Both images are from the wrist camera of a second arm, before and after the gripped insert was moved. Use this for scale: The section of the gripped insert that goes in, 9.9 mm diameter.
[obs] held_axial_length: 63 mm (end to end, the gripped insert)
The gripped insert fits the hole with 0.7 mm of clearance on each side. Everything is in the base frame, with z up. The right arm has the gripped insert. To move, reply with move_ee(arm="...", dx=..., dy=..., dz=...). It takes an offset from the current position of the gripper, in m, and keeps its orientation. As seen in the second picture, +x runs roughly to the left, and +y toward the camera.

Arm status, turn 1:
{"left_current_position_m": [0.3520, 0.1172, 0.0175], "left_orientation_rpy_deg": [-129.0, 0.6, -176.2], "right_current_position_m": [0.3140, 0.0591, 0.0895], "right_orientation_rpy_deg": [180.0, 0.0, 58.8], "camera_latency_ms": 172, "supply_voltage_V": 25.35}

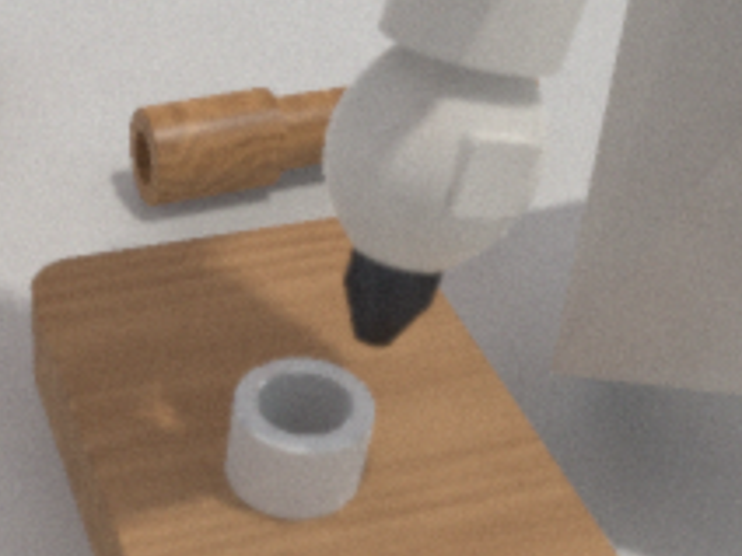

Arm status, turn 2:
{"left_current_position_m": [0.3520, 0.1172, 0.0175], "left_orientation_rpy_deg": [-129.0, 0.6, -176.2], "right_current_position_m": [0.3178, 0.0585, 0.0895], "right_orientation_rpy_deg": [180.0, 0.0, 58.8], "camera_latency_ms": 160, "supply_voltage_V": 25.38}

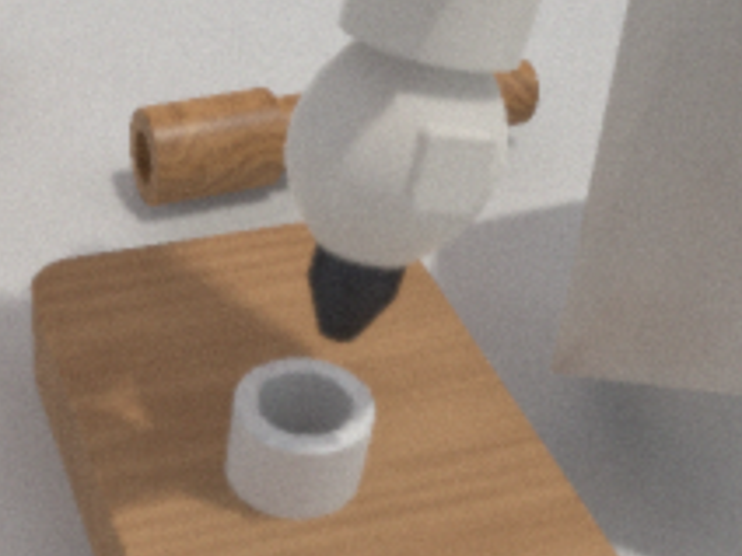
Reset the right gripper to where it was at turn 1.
move_ee(arm="right", dx=-0.0038, dy=0.0006, dz=0.0000)
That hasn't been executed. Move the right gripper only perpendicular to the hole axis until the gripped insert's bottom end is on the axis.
move_ee(arm="right", dx=0.0019, dy=-0.0013, dz=0.0000)
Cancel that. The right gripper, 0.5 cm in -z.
move_ee(arm="right", dx=0.0000, dy=0.0000, dz=-0.0050)
